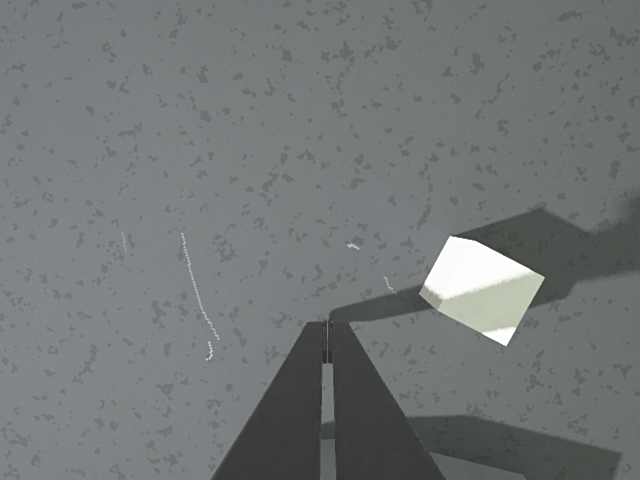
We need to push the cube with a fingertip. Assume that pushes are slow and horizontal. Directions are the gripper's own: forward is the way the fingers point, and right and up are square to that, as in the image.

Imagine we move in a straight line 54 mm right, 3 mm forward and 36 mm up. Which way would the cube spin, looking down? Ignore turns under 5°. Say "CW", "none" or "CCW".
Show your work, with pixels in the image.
The push goes from (327, 326) to (481, 226).
In the image, it goes mostly right.
The center of mass is at (475, 286). Projected to the push's height, it's at (468, 282).
The push's line passes above the center of mass.
Pushing right, above the center of mass, turns it clockwise.
Answer: CW

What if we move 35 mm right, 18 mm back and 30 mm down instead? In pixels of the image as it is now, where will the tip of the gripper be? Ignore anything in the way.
(436, 435)
